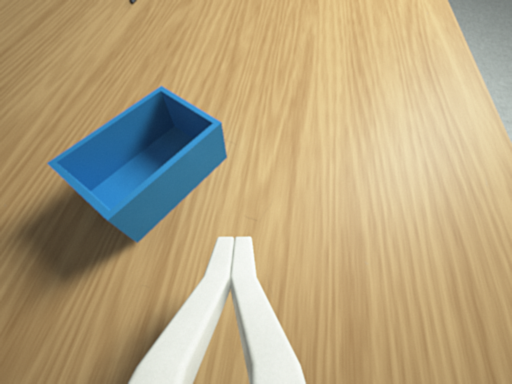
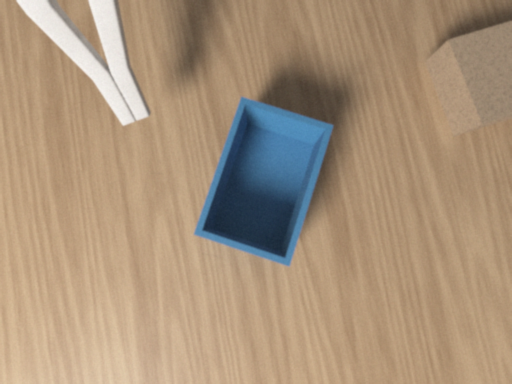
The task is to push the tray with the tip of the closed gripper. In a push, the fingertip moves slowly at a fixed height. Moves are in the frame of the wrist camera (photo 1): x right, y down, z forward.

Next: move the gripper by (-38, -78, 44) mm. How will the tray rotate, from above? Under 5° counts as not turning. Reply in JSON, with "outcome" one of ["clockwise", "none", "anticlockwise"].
{"outcome": "anticlockwise"}
